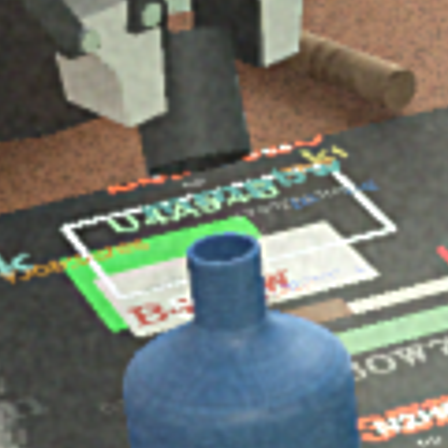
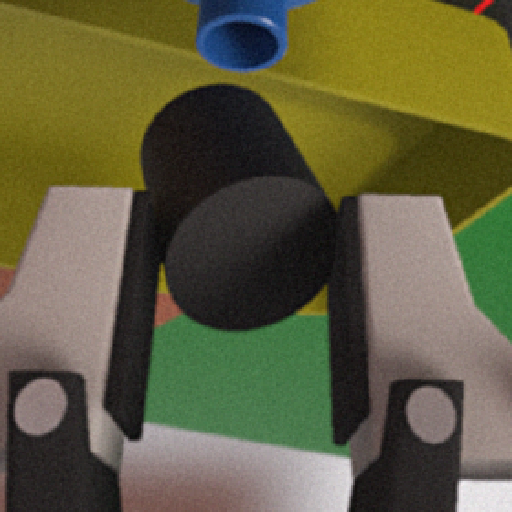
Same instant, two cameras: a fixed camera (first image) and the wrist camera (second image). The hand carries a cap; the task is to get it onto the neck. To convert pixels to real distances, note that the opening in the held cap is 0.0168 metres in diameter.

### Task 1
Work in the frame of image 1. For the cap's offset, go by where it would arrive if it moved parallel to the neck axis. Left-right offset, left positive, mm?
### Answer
2.7 mm
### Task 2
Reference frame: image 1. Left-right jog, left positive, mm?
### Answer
-2.7 mm
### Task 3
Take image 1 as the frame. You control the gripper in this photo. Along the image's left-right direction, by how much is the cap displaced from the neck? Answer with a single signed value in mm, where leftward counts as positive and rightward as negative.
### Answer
+2.7 mm
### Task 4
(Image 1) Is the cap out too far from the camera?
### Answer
No
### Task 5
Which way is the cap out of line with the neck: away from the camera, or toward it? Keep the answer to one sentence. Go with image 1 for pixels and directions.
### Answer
It is out of line toward the camera.
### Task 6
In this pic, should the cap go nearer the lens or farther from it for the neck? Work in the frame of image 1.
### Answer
Farther
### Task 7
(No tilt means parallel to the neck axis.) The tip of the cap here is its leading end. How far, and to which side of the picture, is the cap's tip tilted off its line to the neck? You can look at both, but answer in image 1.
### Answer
5° to the right
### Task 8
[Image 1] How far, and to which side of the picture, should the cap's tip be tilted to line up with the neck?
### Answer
5° to the left
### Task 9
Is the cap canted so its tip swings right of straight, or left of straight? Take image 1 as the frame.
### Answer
Right
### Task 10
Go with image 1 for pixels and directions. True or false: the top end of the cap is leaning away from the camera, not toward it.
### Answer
True
